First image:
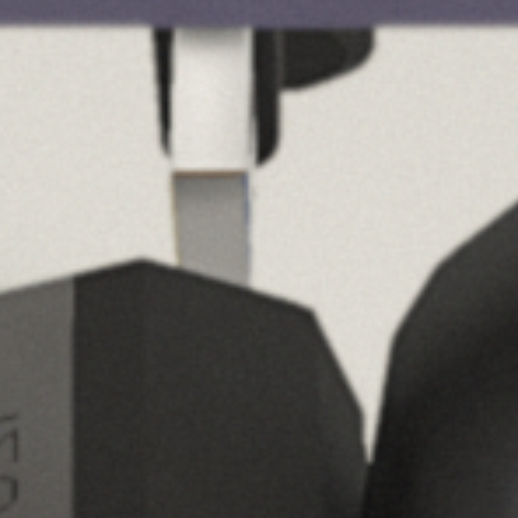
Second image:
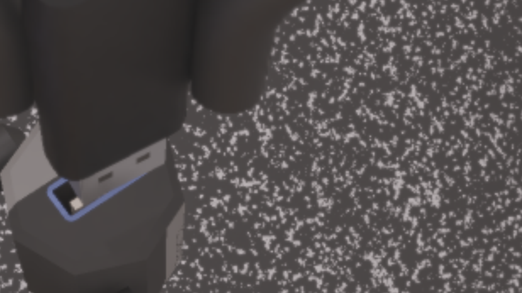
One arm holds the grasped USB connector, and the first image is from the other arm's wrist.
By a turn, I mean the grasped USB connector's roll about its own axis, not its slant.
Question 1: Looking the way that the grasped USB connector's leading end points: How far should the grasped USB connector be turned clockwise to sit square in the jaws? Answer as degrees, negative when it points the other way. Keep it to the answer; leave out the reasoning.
28
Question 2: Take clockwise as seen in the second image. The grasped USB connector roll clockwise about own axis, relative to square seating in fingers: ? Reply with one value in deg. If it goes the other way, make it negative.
-28
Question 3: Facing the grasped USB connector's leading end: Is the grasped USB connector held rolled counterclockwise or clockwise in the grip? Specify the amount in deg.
28° clockwise
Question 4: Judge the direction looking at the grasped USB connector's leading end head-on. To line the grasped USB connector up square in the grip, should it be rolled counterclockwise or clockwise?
Counterclockwise
